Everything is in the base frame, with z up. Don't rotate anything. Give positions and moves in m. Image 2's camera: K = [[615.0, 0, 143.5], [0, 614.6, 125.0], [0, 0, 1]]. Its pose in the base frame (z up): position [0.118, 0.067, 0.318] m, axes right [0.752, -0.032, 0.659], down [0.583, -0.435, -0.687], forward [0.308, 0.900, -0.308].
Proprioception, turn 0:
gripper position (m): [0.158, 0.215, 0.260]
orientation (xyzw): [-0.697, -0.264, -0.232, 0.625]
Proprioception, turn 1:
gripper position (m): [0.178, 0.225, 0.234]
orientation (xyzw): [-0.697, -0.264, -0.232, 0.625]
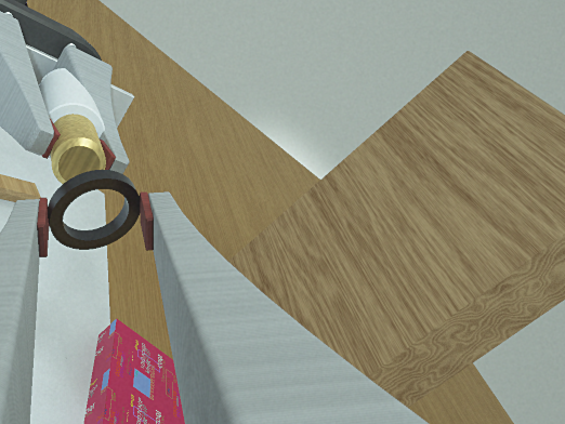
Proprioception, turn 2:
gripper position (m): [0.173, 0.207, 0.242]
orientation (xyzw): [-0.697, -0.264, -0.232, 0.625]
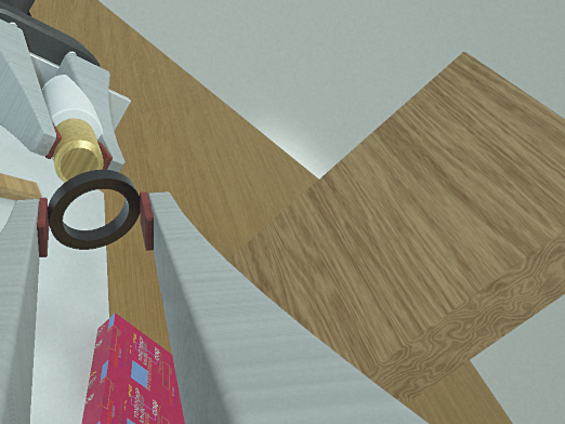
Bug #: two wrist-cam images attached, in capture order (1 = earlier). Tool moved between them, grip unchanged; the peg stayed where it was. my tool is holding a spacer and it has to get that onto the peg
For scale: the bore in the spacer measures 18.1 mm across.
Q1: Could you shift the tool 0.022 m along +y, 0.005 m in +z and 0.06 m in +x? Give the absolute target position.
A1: [0.233, 0.229, 0.247]

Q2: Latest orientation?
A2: [-0.697, -0.264, -0.232, 0.625]
